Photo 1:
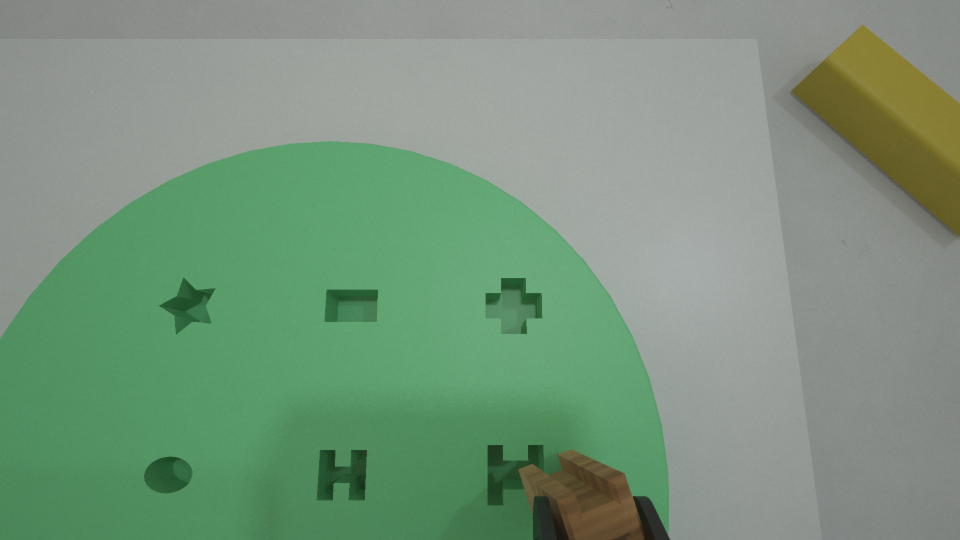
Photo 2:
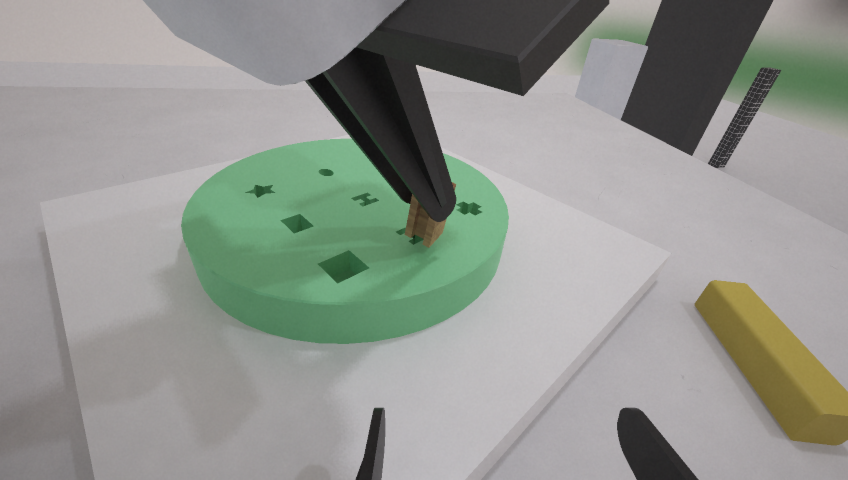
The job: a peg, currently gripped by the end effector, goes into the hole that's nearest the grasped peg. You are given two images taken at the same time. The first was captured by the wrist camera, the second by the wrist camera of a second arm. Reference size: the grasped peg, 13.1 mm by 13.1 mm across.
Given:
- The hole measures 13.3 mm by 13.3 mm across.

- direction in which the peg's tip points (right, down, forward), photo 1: [-0.16, 0.20, 0.97]
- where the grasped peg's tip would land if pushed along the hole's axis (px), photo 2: [422, 242]

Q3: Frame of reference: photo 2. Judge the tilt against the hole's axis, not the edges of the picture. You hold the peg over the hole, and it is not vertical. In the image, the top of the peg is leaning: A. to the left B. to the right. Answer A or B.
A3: B

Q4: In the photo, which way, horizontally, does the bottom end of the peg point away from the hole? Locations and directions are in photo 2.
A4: Left

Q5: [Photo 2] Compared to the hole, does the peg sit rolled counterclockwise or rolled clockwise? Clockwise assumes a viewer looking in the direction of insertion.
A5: counterclockwise

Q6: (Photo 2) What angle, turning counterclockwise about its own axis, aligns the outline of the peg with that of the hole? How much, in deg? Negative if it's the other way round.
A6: -18
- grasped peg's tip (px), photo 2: [423, 235]
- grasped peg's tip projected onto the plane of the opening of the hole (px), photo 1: [550, 483]
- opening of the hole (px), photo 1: [515, 474]

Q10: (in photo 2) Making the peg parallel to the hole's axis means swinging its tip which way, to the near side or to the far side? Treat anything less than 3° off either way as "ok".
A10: near side

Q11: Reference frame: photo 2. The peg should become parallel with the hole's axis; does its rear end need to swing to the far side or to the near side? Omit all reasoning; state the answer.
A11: far side
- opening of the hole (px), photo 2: [414, 233]

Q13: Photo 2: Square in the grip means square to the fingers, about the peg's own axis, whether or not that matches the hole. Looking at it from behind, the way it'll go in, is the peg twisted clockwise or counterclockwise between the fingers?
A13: counterclockwise
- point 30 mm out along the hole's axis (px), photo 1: [527, 508]

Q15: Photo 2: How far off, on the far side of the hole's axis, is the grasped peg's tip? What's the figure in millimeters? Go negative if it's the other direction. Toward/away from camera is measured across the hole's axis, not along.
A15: -7.1

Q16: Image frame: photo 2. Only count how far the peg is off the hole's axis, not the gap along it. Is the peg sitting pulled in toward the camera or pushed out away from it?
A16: Pulled in toward the camera, 7.1 mm.
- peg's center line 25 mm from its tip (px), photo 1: [596, 519]
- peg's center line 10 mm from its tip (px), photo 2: [427, 218]
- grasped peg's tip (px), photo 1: [553, 487]
